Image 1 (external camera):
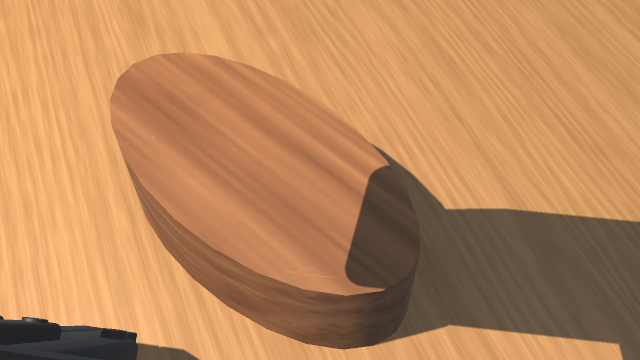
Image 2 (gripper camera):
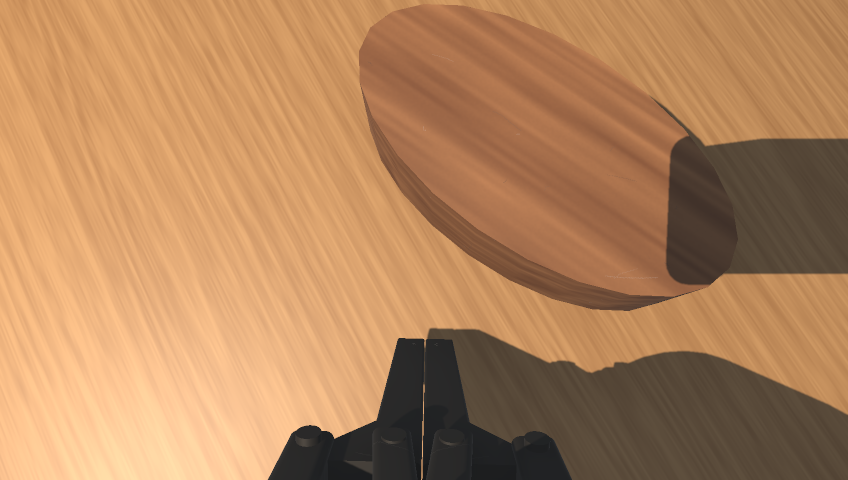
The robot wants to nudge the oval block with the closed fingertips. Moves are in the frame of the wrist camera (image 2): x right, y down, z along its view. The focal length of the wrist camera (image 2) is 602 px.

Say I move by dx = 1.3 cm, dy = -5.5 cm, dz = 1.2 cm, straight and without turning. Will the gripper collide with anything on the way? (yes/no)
yes

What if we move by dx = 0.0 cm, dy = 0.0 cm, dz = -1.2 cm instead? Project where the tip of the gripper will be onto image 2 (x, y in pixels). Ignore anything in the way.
[424, 375]

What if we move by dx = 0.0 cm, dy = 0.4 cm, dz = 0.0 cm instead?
[424, 379]

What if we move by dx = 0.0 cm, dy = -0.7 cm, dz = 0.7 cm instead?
[424, 335]

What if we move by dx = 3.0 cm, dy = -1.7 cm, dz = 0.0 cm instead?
[538, 300]

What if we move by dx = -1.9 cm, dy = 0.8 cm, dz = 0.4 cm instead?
[354, 392]

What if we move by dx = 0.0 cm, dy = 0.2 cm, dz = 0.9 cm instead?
[424, 366]
